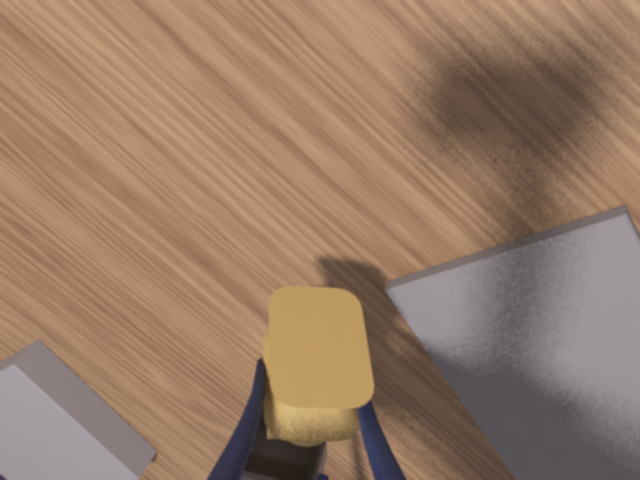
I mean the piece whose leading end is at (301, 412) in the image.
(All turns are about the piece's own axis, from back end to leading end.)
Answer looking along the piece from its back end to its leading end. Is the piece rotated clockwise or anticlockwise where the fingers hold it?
Anticlockwise
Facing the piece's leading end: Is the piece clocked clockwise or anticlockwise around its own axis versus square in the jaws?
Clockwise
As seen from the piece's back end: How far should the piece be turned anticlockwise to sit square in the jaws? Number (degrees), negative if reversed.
-5
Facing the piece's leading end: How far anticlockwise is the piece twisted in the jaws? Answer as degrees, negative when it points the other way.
-5
